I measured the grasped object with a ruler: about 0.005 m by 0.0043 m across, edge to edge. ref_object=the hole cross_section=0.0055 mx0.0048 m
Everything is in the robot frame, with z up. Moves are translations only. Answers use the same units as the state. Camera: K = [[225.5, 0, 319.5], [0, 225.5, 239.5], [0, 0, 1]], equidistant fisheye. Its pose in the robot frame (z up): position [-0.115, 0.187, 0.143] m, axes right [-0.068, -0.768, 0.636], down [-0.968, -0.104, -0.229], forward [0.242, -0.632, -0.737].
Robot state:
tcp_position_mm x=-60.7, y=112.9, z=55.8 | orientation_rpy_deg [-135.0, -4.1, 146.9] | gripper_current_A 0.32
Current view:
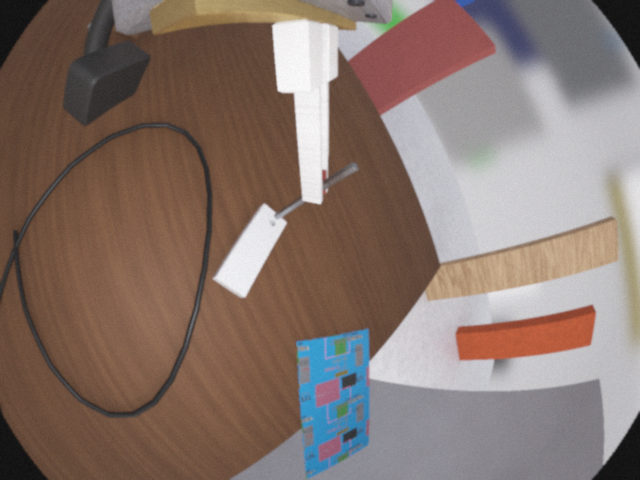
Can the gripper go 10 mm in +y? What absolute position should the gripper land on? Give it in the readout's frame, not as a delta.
x=-60.7, y=122.9, z=55.8
